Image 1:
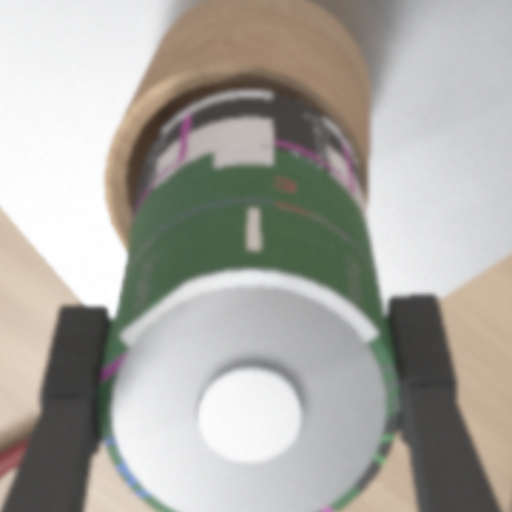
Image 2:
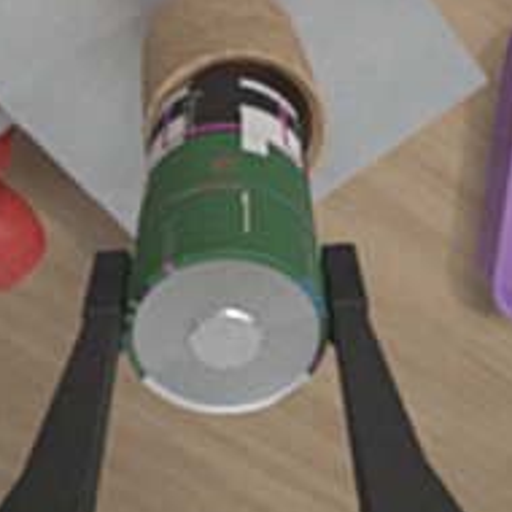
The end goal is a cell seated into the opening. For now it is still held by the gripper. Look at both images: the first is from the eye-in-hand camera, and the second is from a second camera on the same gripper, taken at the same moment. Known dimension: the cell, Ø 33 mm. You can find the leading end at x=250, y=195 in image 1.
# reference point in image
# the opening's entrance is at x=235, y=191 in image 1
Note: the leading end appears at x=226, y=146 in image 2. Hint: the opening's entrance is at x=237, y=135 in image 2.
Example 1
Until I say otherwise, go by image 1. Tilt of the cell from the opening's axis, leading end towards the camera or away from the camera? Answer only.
Away

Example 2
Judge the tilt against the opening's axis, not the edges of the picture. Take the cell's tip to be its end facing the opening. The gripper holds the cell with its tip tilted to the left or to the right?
The tip is tilted to the left.

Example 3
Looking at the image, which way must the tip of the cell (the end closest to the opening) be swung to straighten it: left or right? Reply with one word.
right

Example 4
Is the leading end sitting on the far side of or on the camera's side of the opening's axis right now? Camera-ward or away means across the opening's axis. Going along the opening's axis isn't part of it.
Camera's side

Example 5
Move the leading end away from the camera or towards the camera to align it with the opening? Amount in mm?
1.4 mm away

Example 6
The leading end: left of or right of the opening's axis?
Right

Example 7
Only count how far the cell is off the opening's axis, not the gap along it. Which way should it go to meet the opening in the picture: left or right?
Left
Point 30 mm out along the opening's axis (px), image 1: x=212, y=281
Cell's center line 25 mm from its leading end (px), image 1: x=250, y=267
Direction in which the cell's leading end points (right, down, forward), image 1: [-0.04, -0.29, 0.96]
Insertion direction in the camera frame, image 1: [0.05, -0.31, 0.95]
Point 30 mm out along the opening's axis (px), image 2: x=252, y=209
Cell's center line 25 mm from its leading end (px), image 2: x=226, y=211
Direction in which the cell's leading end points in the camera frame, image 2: [-0.04, -0.44, 0.90]
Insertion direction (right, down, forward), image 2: [-0.13, -0.42, 0.90]
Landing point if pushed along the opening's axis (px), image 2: x=225, y=139
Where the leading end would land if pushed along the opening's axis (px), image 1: x=252, y=187
